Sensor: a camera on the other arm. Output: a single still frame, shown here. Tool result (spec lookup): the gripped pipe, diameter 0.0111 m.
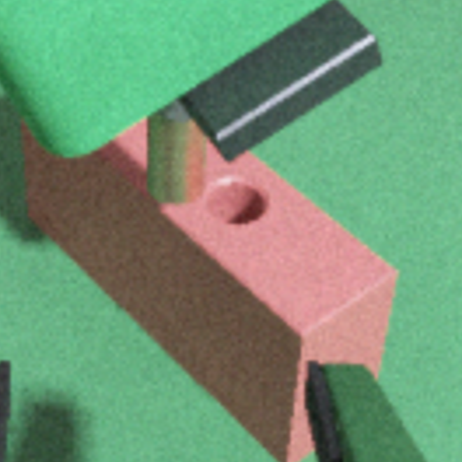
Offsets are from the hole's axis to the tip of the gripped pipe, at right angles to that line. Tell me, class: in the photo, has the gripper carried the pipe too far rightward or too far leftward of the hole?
It has carried it too far leftward.
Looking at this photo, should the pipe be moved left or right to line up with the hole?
It should be moved right.
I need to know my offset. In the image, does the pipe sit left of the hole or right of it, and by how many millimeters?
Left of it, 11.8 mm
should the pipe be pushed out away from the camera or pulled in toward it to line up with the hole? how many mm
pushed out away from the camera, 8.2 mm
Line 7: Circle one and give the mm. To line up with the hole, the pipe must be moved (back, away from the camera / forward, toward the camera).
Back, away from the camera, 8.2 mm
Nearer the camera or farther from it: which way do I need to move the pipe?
Farther from it.
